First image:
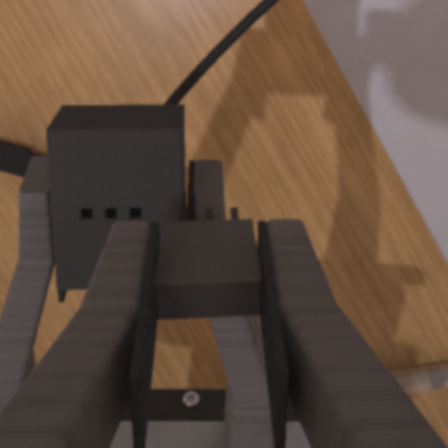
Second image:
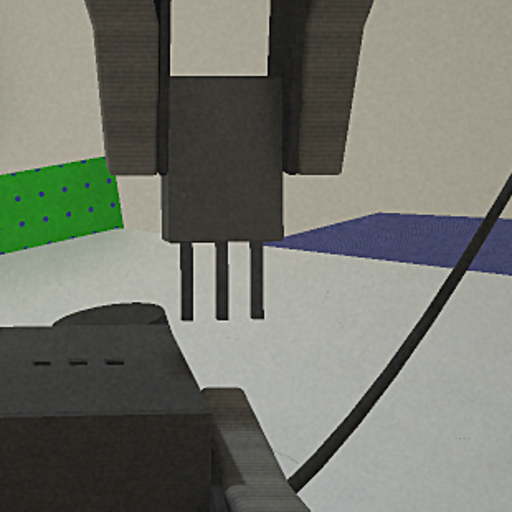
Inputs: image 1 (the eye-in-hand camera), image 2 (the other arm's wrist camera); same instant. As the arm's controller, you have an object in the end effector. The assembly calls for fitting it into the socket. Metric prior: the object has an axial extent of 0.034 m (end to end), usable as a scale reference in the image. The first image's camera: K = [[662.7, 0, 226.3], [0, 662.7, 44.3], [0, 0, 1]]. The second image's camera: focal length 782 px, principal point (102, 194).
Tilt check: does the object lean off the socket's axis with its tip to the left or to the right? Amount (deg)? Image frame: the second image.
Right, 1.0°

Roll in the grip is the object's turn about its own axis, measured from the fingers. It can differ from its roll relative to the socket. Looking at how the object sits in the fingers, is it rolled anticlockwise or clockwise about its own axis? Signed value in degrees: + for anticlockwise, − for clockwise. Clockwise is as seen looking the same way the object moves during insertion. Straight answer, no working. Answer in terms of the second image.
2.0

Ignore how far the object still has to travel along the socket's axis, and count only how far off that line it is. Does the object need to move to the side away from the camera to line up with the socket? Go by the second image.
No

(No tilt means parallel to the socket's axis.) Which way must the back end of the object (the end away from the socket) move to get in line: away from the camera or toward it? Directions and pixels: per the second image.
Toward it

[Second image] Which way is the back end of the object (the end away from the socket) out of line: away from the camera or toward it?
Away from the camera

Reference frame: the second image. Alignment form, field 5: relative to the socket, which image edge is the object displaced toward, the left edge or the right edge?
Right edge

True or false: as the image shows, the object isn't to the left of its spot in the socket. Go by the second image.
True

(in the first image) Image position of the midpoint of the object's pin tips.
(209, 211)

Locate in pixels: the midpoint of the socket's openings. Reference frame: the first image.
(111, 214)

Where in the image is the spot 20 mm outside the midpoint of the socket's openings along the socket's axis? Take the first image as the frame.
(95, 267)

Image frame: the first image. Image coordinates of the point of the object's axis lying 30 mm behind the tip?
(208, 285)

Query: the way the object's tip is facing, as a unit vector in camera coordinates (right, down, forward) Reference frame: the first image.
[-0.02, -0.14, 0.99]

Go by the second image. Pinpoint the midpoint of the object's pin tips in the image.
(222, 319)

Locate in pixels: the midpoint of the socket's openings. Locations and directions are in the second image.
(78, 361)

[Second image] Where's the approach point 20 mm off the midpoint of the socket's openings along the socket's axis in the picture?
(78, 218)

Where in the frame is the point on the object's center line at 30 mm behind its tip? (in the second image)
(220, 109)

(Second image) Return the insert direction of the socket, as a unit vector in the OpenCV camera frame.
[0.00, 0.99, 0.11]

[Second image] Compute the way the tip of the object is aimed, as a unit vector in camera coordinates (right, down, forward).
[0.01, 1.00, 0.01]

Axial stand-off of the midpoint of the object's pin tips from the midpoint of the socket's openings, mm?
4.9 mm

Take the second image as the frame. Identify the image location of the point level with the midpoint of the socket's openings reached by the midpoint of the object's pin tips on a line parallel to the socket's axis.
(221, 353)

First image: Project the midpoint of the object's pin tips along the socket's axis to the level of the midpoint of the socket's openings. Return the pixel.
(209, 200)

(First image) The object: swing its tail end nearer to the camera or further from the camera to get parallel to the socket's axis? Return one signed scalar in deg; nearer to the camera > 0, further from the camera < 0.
-5.7

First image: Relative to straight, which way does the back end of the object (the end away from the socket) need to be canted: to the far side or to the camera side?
Far side
